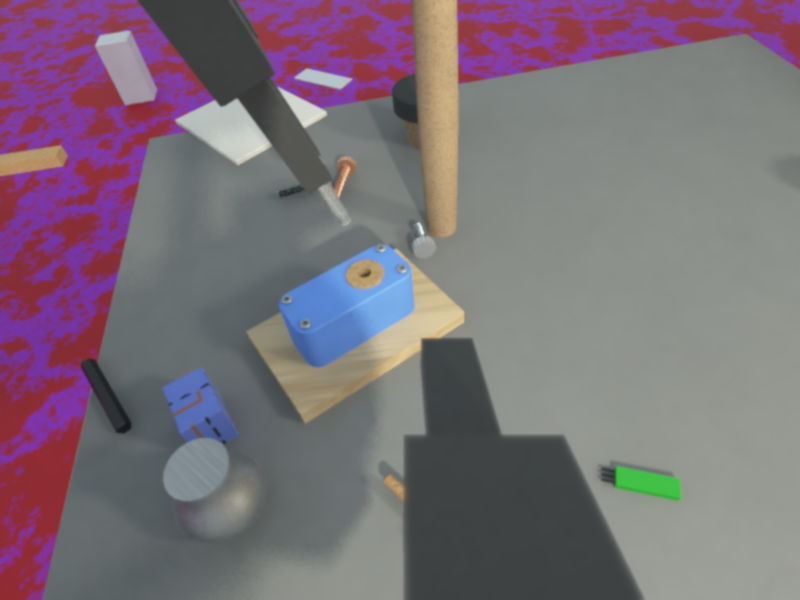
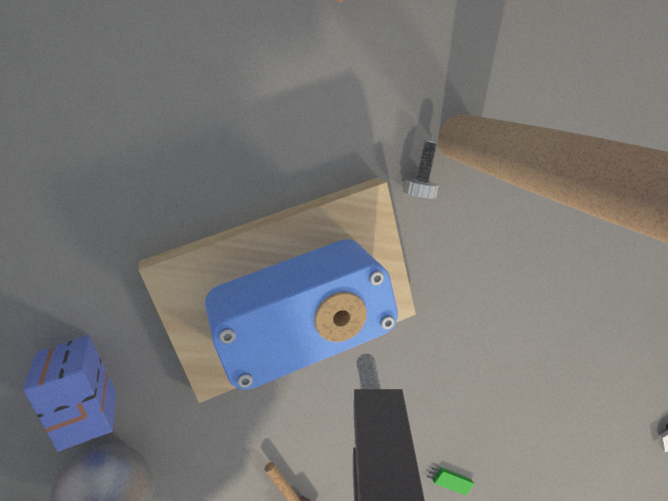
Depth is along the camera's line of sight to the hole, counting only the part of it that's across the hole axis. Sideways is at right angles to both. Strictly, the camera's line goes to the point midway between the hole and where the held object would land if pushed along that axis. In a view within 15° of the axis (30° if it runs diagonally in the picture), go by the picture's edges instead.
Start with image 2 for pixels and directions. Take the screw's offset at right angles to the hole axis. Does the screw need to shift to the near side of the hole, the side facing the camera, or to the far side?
far
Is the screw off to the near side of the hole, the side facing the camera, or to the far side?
near
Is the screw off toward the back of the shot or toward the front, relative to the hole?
Toward the front
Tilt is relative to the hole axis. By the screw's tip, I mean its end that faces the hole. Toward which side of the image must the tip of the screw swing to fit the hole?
Left
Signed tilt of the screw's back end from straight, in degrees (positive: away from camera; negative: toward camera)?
-8°
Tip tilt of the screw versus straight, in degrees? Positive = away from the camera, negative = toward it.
+8°
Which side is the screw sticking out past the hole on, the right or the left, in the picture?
left
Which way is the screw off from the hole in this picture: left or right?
left
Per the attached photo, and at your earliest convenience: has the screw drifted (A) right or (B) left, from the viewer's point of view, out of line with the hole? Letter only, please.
B
